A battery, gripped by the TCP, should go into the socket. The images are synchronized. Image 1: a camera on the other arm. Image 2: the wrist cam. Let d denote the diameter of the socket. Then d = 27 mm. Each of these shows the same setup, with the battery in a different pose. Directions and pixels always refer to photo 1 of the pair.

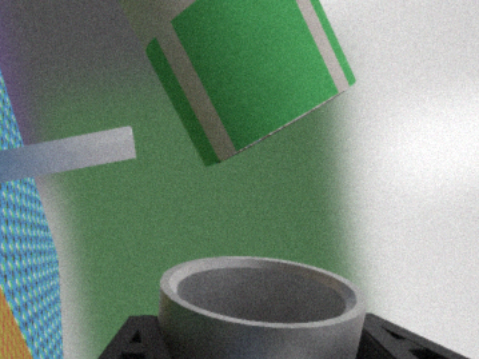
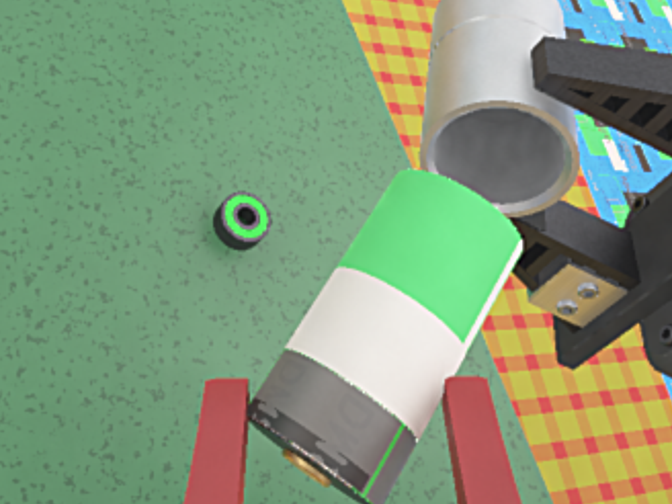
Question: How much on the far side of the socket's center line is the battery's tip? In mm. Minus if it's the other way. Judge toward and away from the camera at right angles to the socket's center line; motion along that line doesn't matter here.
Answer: 11.5

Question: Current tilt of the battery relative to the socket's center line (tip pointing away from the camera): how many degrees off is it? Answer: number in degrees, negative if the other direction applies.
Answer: -2

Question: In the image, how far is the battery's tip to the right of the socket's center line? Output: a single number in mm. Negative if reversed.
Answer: -0.5

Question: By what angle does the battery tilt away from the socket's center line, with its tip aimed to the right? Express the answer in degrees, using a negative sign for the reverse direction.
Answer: 33
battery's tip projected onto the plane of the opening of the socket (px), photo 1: (259, 264)

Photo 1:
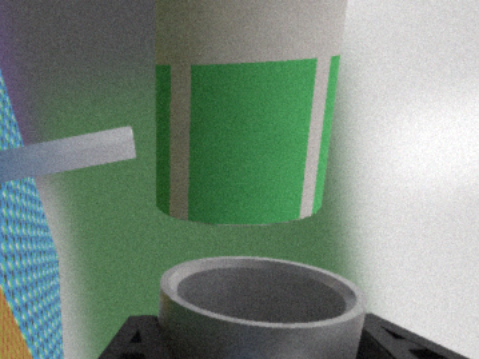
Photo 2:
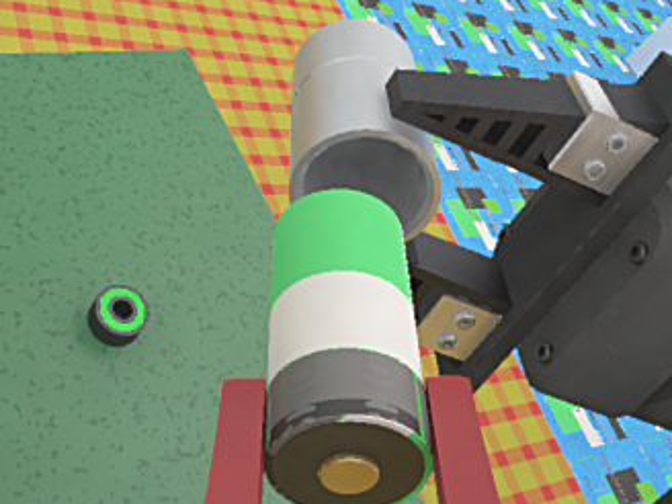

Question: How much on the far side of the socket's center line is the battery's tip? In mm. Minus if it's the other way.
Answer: 3.4

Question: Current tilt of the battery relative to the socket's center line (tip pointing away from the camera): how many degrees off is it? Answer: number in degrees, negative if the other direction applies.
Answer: 3

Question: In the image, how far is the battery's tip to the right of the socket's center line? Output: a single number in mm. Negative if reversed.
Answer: -5.3

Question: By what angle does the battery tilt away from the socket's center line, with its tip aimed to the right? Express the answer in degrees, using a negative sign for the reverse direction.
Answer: 3
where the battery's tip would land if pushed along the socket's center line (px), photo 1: (227, 276)
